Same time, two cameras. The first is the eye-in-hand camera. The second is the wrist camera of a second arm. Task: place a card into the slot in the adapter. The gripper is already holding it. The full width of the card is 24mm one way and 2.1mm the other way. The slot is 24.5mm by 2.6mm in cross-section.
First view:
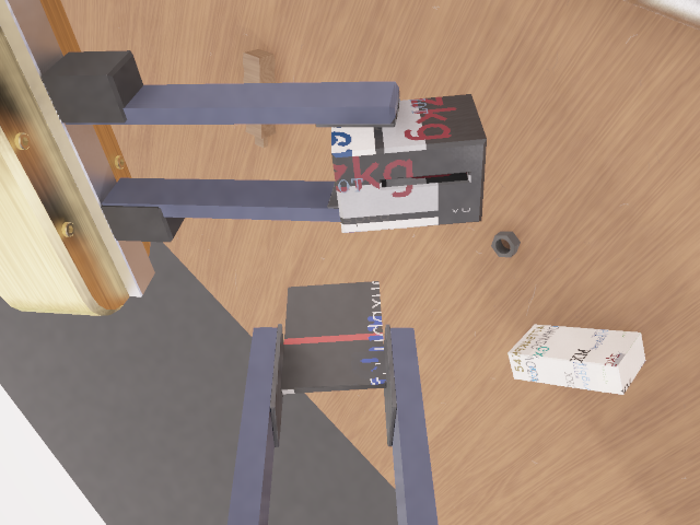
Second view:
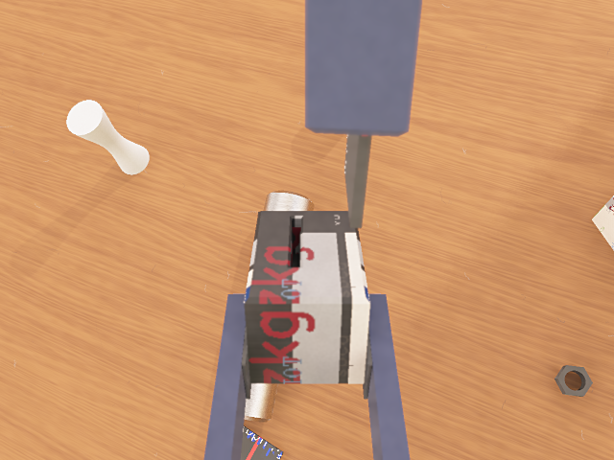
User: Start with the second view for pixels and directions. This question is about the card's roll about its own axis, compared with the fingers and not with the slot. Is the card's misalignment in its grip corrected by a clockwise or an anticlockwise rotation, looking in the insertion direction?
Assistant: Clockwise
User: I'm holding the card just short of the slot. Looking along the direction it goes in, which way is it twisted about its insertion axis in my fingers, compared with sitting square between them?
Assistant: Counterclockwise
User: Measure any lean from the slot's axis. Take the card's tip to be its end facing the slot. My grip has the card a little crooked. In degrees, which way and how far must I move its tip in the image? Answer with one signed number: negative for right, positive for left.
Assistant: -2.4°
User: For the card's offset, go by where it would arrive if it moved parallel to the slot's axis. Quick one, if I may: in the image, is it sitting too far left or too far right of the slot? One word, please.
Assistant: right
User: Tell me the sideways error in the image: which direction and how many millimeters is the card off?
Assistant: Right, 13 mm
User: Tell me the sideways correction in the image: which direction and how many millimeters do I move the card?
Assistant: Left, 13 mm
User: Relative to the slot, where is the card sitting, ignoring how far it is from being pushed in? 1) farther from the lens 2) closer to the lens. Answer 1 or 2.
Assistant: 2
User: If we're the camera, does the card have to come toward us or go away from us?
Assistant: away from us
